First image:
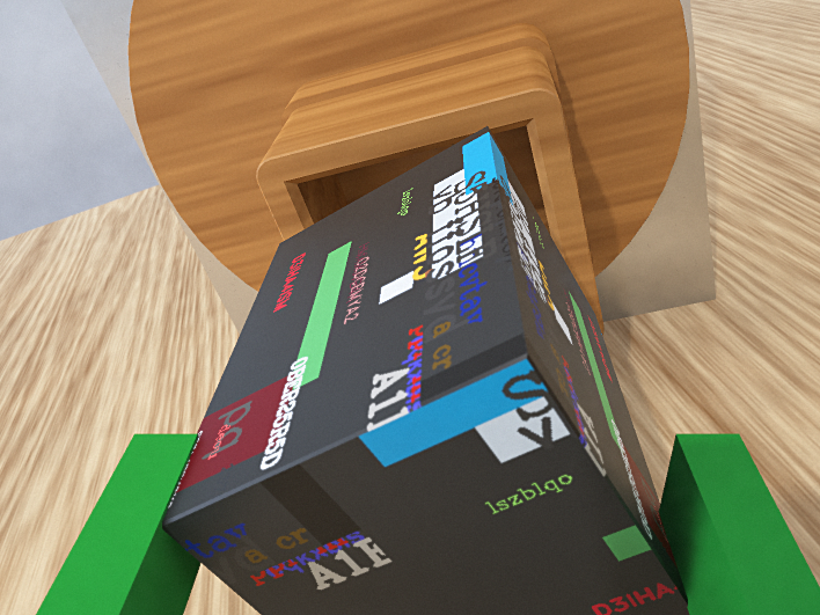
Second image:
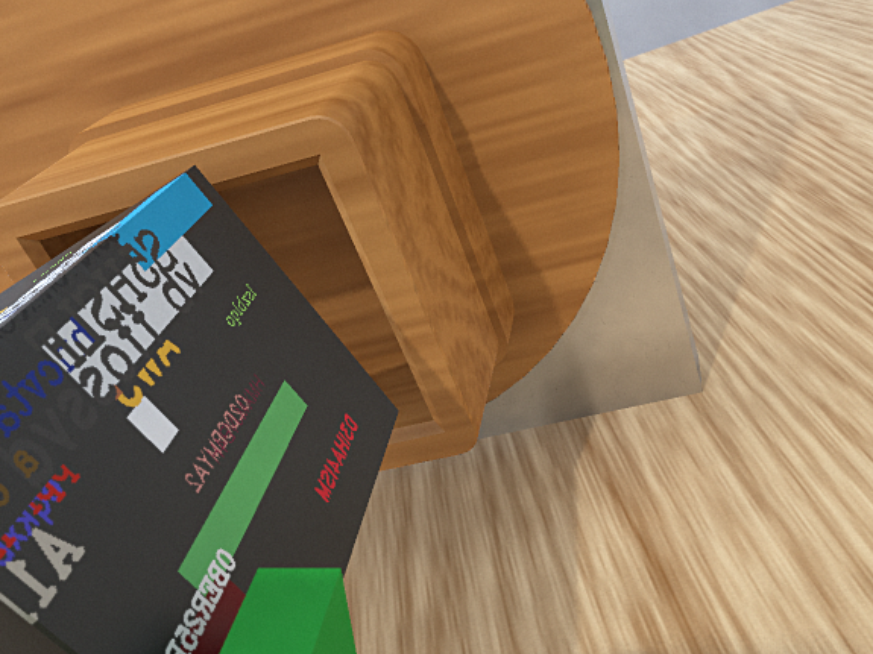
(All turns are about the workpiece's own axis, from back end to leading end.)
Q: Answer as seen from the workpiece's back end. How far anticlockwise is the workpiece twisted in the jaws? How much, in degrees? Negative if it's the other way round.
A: 31
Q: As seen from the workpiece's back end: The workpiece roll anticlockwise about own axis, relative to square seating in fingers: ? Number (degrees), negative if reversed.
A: 31
